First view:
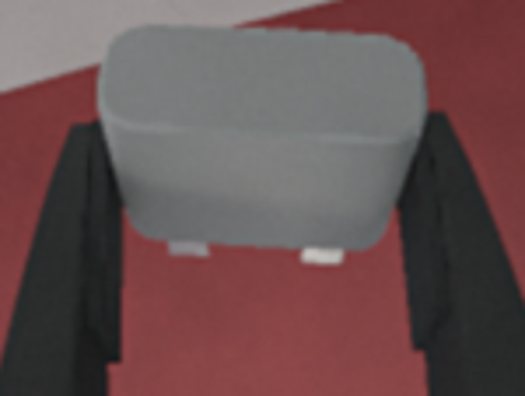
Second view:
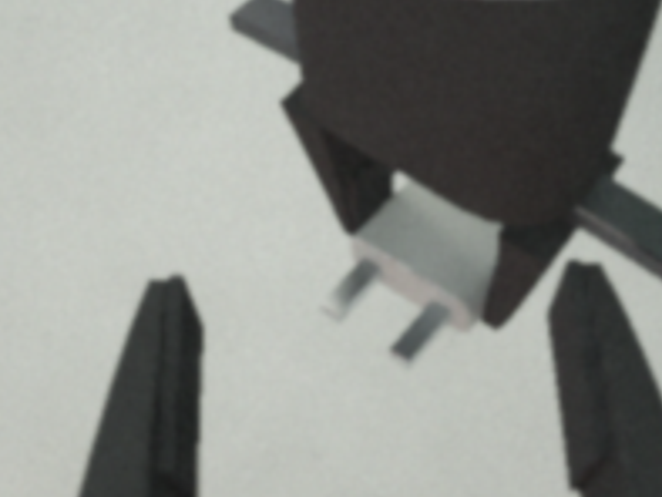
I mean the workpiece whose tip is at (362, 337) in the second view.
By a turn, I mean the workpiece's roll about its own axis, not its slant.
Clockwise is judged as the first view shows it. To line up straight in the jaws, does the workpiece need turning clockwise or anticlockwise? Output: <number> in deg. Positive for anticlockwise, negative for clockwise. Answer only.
+6

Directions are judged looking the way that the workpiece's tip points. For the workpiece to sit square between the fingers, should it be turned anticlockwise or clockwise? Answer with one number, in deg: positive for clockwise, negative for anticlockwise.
-6

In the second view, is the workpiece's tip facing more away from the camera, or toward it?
Toward

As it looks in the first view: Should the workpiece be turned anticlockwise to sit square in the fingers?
Yes

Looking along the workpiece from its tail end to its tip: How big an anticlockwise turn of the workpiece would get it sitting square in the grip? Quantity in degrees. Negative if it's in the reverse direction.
+6
